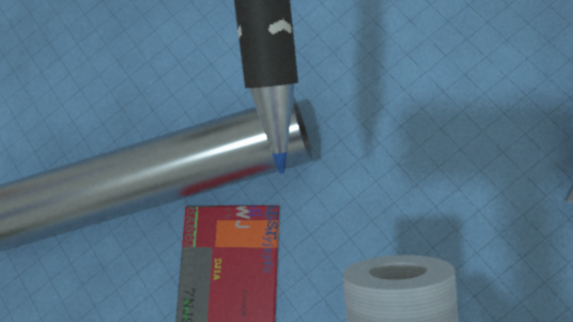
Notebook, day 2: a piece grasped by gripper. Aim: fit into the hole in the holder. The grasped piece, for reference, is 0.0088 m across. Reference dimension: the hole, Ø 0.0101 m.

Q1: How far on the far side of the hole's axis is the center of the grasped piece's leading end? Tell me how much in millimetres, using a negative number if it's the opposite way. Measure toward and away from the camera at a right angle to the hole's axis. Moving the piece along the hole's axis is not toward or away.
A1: -2.3
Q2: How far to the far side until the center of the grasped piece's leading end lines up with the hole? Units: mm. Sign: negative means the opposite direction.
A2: 2.3
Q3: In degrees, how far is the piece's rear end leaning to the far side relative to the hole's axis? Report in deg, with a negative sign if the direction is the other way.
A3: -8
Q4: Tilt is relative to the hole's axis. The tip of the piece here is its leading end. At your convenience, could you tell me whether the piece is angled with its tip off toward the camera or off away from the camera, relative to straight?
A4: Away
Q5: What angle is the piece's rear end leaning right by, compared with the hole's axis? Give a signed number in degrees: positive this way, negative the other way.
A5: 0
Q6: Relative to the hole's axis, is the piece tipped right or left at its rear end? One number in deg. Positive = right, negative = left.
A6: 0
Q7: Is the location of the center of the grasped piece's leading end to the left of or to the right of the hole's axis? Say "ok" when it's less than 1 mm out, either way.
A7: Left
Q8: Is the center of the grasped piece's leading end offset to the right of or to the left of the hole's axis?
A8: Left
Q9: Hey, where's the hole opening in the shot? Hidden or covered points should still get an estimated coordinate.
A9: (397, 270)
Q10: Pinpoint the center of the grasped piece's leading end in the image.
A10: (281, 173)
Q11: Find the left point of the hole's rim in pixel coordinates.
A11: (368, 272)
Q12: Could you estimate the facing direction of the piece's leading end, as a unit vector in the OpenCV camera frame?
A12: [0.10, 0.97, 0.21]
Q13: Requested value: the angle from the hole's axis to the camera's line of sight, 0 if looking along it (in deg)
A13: 73 degrees
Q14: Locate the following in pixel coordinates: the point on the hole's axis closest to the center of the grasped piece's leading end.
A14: (388, 162)
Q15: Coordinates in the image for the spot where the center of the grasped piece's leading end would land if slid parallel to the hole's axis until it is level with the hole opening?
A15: (292, 282)
